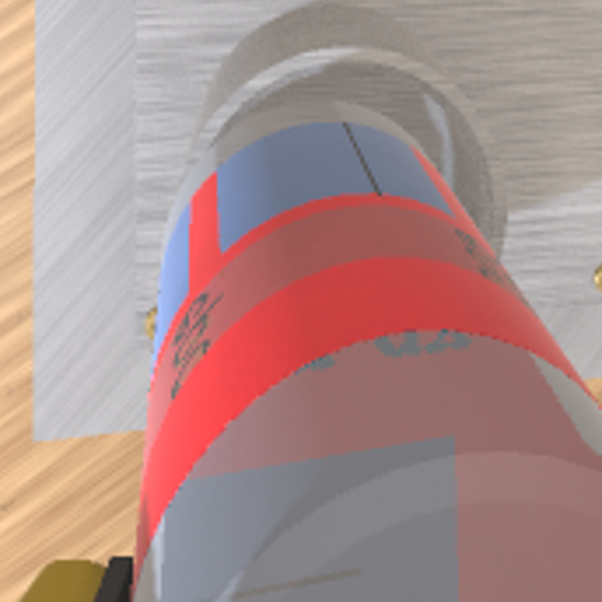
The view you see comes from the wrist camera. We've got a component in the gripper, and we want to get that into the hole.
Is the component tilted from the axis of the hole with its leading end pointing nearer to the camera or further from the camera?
Nearer
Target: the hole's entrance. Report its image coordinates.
(344, 217)
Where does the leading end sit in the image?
(309, 241)
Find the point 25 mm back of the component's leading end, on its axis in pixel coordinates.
(329, 319)
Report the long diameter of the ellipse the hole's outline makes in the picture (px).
299 px
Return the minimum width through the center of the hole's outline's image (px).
276 px
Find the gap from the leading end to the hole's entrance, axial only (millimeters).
9.1 mm
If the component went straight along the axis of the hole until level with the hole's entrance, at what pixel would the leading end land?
(307, 219)
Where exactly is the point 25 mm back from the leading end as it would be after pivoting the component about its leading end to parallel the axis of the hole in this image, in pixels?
(316, 317)
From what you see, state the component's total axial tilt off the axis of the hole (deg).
4.3 degrees
